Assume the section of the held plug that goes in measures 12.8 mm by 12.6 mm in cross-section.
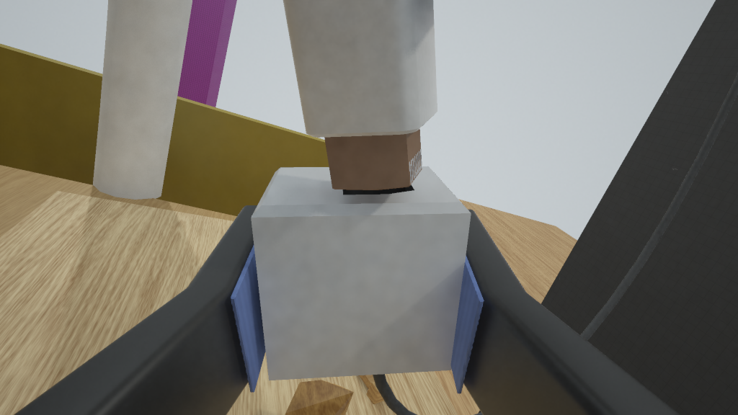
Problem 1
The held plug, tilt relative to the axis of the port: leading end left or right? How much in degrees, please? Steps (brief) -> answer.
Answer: Leading end at [380, 178]
20 mm back along its center line: [368, 55]
If it were straight, that would be at [384, 54]
The difference has a component of 15.9 px left
At about 6.44 px/mm, that's 15.9 / 6.44 = 2.5 mm
Its back end leans asin(2.5 / 20) = 7° that way, so its leading end points right
So: 7° right

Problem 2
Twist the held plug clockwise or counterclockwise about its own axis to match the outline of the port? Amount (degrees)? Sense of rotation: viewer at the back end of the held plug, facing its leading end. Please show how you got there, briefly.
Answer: Across its leading end, its midline runs from [347, 177] to [416, 178]
Matched to the port, that would run from [344, 182] to [416, 173]
So it's rolled about 25° clockwise
So: 25° counterclockwise

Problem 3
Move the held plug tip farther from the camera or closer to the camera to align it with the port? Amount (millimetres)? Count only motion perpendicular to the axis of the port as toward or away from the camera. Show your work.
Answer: Leading end at [380, 178], port at [376, 183]
Gap along the axis ≈ 3.6 mm
Pushed straight in, it lands at [380, 197]
Its miss has a component of 13.9 px closer to the camera
Scale that way ≈ 1.69 px/mm
Offset = 13.9 / 1.69 = 8.2 mm
So: 8.2 mm farther

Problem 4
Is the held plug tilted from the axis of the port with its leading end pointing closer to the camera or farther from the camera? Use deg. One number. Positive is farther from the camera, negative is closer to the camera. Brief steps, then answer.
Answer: If it were straight, the held plug would be seen about 73° from end-on
It's seen about 72° from end-on
Its back end leans 73 - 72 = 1° closer to the camera, so its leading end points farther from the camera
So: +1
